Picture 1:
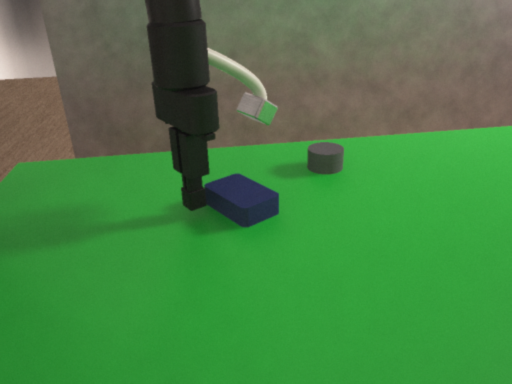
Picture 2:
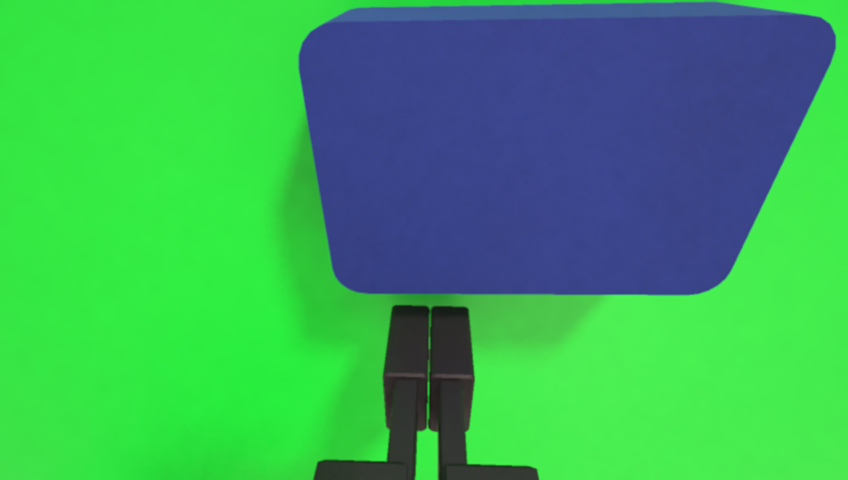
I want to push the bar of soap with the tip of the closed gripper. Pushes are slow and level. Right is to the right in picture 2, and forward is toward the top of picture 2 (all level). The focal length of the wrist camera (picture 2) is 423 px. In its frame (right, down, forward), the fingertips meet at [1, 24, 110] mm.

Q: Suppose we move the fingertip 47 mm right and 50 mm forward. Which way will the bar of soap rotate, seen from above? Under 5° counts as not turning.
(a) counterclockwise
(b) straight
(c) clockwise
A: a

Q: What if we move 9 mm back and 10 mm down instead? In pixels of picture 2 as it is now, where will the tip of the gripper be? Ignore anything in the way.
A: [430, 329]
